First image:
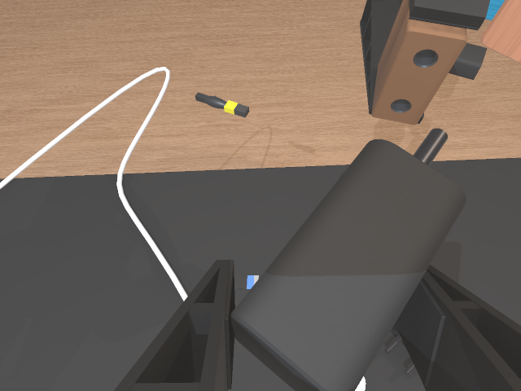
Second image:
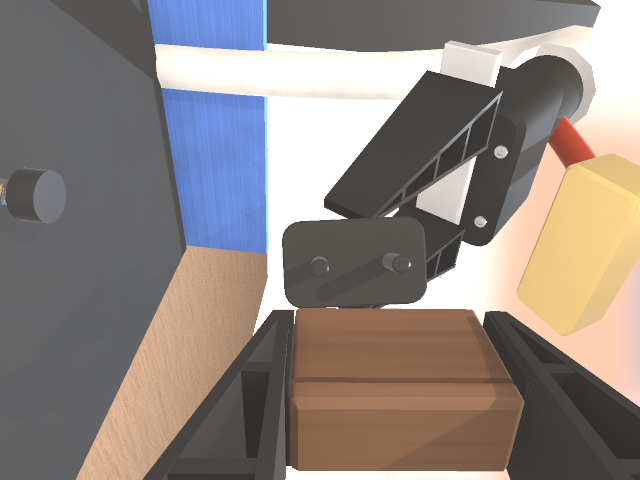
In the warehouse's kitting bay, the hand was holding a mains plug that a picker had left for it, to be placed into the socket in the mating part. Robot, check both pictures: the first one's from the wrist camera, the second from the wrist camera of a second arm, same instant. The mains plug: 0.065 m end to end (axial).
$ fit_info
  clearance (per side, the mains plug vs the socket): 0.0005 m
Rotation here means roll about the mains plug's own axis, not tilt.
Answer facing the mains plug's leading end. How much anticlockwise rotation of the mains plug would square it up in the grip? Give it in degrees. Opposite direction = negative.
-4
